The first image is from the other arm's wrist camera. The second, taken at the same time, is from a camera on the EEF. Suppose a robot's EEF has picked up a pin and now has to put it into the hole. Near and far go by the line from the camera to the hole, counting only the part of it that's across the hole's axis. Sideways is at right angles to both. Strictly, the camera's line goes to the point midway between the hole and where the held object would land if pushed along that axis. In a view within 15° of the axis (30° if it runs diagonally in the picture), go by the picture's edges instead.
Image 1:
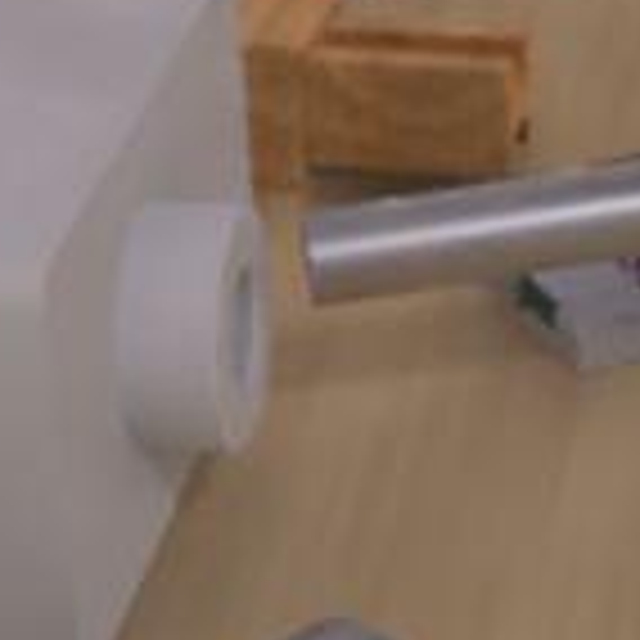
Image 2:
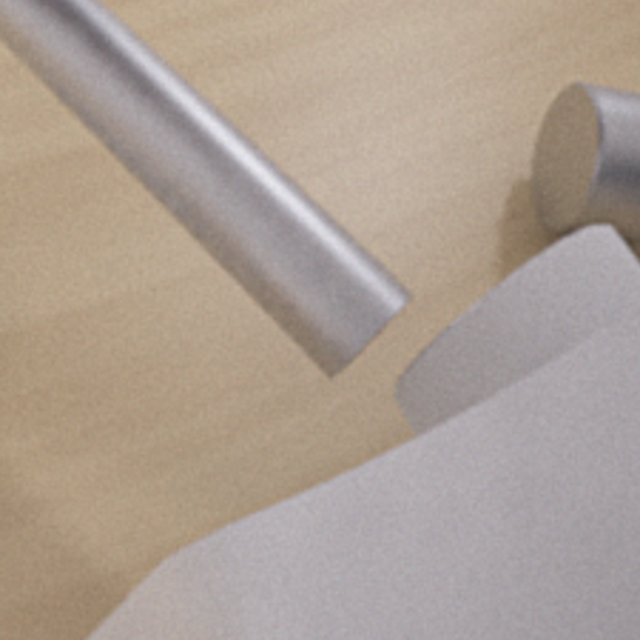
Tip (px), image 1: x=308, y=260
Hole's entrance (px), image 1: x=246, y=328
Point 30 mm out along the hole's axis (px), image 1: x=595, y=345
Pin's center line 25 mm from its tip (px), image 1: x=586, y=216
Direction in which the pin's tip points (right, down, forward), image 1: [-0.99, 0.16, 0.04]
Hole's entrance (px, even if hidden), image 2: x=504, y=315
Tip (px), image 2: x=373, y=338
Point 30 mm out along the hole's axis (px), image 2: x=317, y=57
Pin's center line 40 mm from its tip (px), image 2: x=35, y=6
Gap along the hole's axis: 2.9 mm
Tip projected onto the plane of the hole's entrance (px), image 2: x=392, y=370
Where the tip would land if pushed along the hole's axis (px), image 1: x=276, y=259
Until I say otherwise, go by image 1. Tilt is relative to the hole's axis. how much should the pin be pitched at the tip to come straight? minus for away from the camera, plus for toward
-15°
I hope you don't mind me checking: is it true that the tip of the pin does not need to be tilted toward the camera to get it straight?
Yes
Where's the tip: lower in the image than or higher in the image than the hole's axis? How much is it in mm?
Higher, 6.1 mm
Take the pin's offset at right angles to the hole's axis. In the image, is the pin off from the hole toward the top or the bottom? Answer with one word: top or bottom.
top
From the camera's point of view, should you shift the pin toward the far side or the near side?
The near side
